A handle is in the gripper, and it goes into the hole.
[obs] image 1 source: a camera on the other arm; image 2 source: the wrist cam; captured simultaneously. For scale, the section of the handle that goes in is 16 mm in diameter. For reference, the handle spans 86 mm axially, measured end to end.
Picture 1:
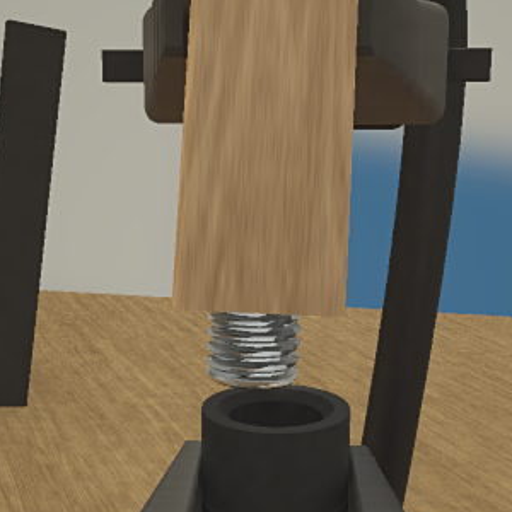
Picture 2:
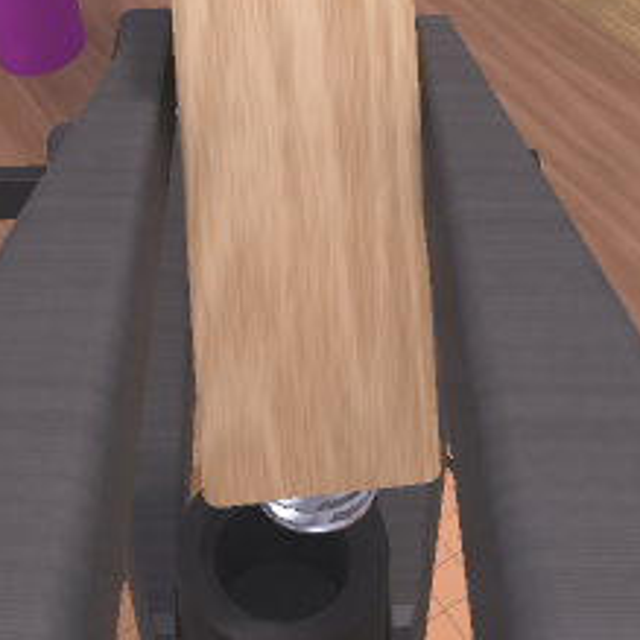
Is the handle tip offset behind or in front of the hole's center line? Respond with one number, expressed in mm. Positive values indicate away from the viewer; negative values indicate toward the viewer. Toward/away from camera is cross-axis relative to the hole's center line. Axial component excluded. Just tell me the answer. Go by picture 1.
-3.7

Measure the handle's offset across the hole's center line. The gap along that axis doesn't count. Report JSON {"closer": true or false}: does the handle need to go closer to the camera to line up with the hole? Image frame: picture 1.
{"closer": false}

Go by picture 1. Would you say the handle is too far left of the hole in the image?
Yes
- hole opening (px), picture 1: (275, 406)
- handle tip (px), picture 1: (251, 376)
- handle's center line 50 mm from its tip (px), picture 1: (267, 73)
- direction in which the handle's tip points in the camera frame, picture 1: [-0.05, 0.98, 0.20]
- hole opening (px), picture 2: (282, 546)
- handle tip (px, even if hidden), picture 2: (314, 480)
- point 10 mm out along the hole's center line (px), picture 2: (282, 488)
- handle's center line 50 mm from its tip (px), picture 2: (294, 155)
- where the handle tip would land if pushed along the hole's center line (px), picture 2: (314, 517)
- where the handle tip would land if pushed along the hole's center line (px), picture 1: (251, 413)
